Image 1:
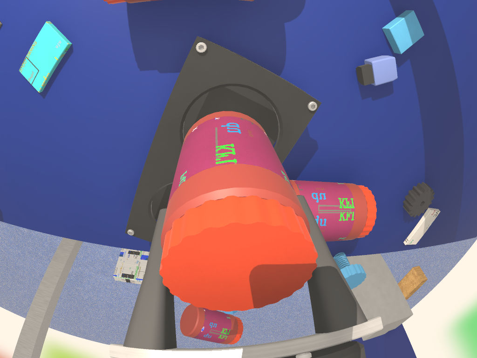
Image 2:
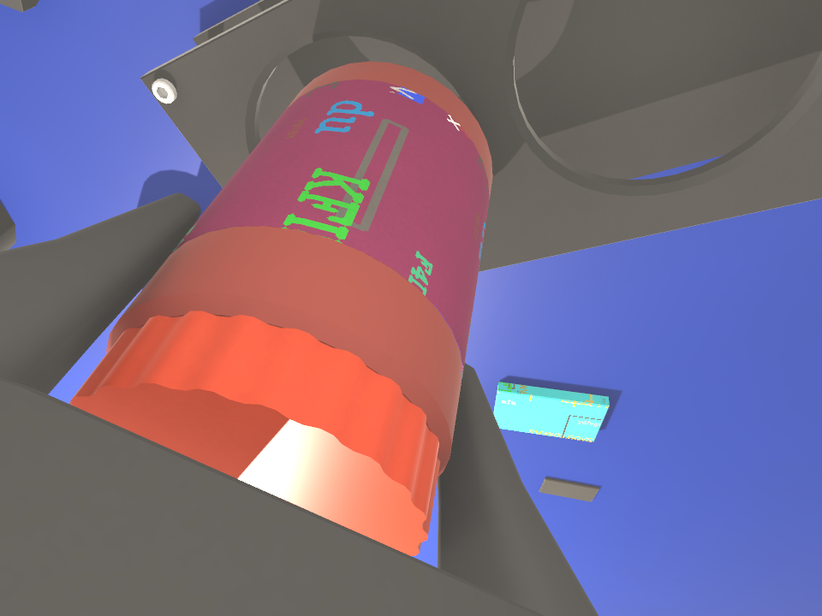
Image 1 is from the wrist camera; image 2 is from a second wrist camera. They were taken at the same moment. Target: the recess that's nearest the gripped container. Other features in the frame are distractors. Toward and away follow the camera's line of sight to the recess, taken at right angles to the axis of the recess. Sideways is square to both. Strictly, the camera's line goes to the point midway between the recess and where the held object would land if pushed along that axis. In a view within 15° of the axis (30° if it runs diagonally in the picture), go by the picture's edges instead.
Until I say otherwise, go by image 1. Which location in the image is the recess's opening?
x=232, y=135
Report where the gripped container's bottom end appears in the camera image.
x=226, y=152
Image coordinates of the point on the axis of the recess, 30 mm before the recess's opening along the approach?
x=235, y=155
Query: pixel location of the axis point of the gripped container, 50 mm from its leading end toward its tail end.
x=231, y=197
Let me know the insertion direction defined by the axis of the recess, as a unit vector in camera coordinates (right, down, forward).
[-0.08, -0.54, 0.84]
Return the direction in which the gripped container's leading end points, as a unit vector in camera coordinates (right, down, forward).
[-0.08, -0.54, 0.84]
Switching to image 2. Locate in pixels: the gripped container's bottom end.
x=385, y=169
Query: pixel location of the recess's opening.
x=363, y=162
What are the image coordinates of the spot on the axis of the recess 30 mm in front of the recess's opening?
x=335, y=221
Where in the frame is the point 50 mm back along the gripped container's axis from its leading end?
x=334, y=290
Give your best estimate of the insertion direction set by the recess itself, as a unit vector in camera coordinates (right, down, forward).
[0.19, -0.70, 0.68]
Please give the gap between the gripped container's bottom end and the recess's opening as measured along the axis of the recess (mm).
9.0 mm
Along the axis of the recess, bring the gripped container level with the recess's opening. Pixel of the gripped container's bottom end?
x=392, y=153
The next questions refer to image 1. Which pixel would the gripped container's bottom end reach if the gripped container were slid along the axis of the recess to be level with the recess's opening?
x=225, y=146
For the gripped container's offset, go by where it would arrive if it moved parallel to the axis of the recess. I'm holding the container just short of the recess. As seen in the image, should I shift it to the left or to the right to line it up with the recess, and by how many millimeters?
To the right, 5.4 mm
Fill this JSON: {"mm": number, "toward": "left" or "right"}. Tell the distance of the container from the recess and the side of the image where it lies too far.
{"mm": 5.4, "toward": "left"}
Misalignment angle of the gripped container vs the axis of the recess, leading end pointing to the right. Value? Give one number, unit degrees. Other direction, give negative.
0
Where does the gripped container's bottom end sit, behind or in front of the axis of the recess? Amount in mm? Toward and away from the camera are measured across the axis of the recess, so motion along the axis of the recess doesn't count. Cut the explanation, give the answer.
behind, 7.9 mm
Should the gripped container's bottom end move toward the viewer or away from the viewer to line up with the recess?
toward
